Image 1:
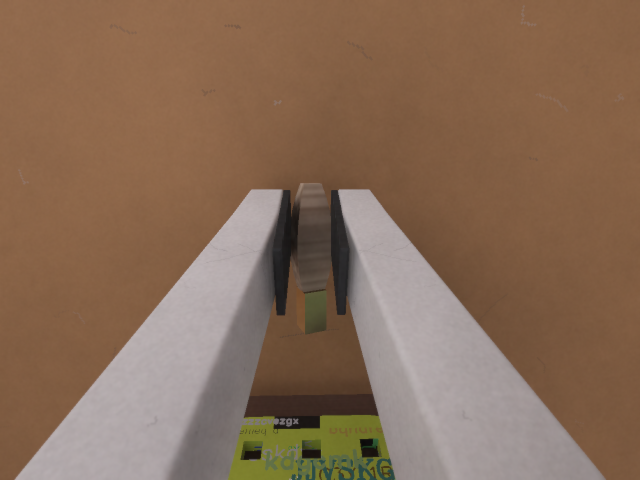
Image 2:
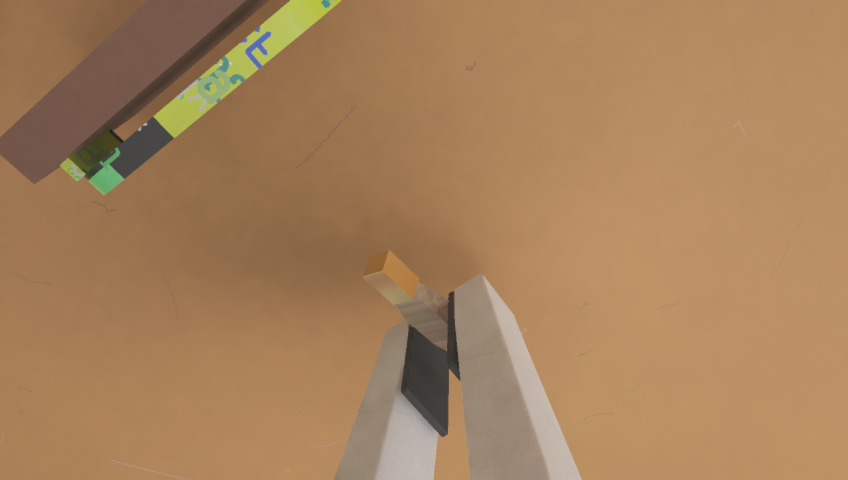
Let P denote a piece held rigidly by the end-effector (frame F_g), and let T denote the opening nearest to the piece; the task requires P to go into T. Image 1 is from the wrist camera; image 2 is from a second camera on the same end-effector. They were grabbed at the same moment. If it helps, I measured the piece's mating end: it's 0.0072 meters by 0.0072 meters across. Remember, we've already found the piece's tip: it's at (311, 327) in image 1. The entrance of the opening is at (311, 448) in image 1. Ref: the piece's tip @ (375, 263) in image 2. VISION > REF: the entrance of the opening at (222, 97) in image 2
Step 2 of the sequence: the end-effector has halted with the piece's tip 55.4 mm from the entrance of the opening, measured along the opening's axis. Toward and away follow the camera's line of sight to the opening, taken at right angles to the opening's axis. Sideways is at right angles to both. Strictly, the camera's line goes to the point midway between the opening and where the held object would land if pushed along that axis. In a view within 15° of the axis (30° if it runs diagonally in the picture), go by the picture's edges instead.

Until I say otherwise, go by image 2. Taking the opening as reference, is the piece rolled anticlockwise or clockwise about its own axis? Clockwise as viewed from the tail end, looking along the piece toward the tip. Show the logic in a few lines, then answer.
Across its tip, its midline runs from (372, 274) to (379, 252)
Matched to the opening, that would run from (376, 272) to (375, 254)
So it's rolled about 23° anticlockwise
So: anticlockwise

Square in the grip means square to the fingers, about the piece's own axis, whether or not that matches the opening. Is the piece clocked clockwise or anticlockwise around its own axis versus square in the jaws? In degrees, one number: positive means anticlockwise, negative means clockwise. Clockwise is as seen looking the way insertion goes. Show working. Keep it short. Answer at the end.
Across its tip, its midline runs from (372, 274) to (379, 252)
Square in the fingers, that would run from (376, 272) to (375, 254)
So it's rolled about 23° anticlockwise
So: 23

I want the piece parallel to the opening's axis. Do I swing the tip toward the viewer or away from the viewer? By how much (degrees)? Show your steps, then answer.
Tip at (375, 263)
30 mm back along its center line: (439, 322)
If it were straight, that would be at (441, 336)
The difference has a component of 9.5 px away from the viewer
At about 1.73 px/mm, that's 9.5 / 1.73 = 5.5 mm
Its tail end leans asin(5.5 / 30) = 11° that way, so its tip points toward the viewer
So: 11 deg away

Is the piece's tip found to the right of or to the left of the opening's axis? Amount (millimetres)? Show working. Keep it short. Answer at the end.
Tip at (375, 263), opening at (222, 97)
Gap along the axis ≈ 55.4 mm
Pushed straight in, it lands at (224, 95)
Its miss has a component of 3.5 px to the right
Scale that way ≈ 4.42 px/mm
Offset = 3.5 / 4.42 = 0.8 mm
So: 0.8 mm right

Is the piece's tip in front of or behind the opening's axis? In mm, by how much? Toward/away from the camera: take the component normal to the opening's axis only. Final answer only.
2.1 mm behind

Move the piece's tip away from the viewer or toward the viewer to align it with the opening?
toward
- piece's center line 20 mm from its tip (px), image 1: (311, 268)
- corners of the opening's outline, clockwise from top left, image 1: (302, 439), (320, 439), (321, 458), (301, 458)
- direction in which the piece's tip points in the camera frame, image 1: [0.00, 0.98, 0.22]
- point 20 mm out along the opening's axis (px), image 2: (282, 165)
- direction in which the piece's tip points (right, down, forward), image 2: [-0.57, -0.60, -0.56]
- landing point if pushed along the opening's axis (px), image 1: (311, 443)
